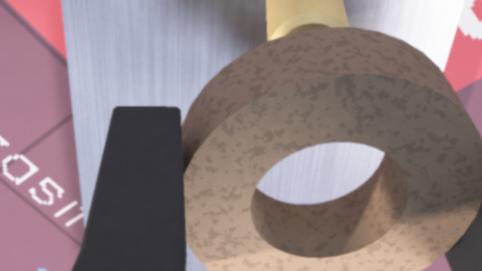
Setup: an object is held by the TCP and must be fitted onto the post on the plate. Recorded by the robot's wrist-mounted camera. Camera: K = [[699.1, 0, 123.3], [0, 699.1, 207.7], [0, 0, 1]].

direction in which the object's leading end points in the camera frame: [0.04, -0.66, 0.75]
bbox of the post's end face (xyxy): [276, 23, 344, 82]
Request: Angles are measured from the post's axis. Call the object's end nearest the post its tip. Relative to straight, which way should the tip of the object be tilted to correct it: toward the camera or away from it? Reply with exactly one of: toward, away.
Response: away
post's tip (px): (310, 53)
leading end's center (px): (313, 151)
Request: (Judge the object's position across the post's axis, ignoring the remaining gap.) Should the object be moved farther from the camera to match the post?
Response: No
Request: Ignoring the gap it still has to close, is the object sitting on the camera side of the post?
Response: No
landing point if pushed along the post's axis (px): (310, 120)
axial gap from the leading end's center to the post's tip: 7.5 mm
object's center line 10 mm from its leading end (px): (326, 199)
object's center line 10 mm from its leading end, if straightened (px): (318, 198)
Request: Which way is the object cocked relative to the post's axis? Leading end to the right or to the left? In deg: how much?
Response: left, 5.4°
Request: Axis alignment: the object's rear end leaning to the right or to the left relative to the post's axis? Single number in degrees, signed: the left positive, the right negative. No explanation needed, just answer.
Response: -5.4
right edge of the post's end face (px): (344, 47)
